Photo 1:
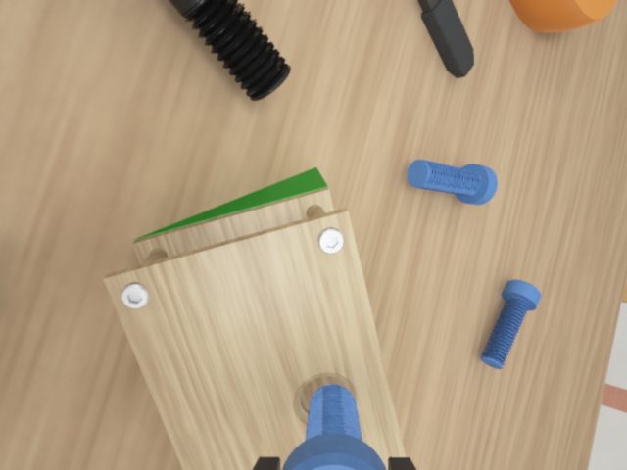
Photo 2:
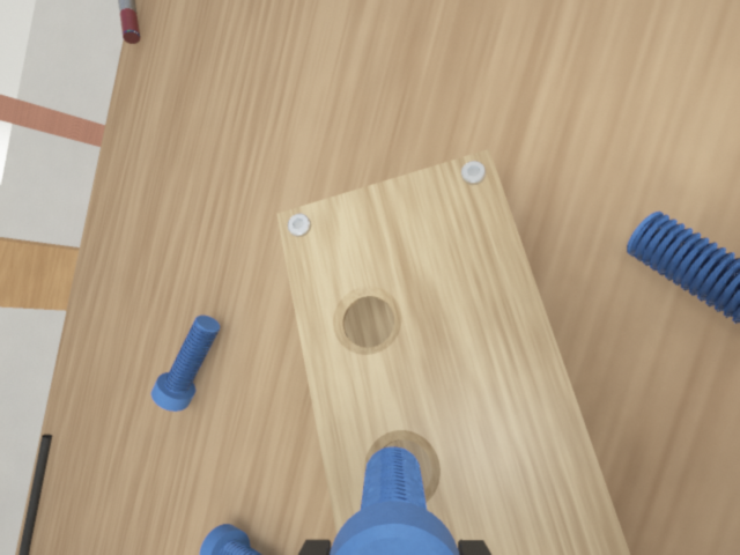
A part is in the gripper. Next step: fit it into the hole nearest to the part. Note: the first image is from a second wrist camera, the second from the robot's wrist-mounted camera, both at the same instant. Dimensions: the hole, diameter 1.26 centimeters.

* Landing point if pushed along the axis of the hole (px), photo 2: (395, 473)
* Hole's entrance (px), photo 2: (401, 469)
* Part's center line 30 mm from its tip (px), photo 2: (394, 539)
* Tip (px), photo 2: (393, 473)
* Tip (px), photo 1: (333, 406)
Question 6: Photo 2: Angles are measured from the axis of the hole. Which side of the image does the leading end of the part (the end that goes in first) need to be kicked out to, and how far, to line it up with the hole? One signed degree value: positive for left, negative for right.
-9°
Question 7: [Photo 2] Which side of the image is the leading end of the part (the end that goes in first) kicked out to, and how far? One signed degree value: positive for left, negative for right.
9°
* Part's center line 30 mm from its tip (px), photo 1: (334, 465)
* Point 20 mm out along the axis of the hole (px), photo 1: (339, 458)
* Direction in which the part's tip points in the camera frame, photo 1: [0.04, 0.01, 1.00]
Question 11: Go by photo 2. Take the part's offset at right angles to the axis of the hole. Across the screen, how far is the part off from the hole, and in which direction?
1.4 mm to the left
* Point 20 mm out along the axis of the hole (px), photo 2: (385, 473)
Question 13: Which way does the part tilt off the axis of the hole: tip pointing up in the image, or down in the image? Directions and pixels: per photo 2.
Up
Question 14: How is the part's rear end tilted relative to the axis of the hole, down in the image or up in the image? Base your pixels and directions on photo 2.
Down
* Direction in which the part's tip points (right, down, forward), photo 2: [0.04, 0.01, 1.00]
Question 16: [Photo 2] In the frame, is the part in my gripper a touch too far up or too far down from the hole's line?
down
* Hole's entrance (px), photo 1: (325, 401)
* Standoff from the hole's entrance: 3.3 mm
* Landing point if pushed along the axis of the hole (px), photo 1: (330, 398)
